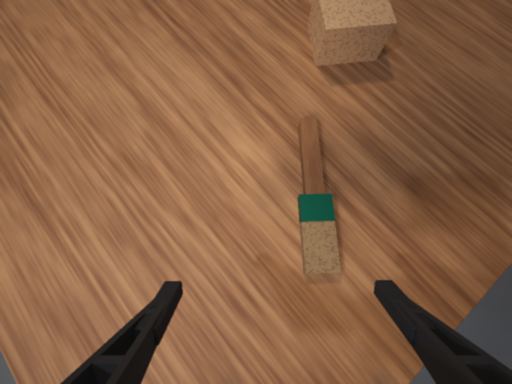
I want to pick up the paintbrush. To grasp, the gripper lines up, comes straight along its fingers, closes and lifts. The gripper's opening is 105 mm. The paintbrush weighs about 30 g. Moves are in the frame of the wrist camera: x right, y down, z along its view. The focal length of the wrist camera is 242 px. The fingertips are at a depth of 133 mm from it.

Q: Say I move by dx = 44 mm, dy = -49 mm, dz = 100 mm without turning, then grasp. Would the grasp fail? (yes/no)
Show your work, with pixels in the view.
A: Open fingertips: (259, 196) and (368, 195)
Their height above the table: 7 mm
Way in: clear.
The fingers overlap it by 8 mm from their tips.
Width at the pads: 30 mm
Once gripped, the pads press on it head-on.
Weight: about 30 g
Center of mass: (314, 196)
The pads can hold that.
Answer: no
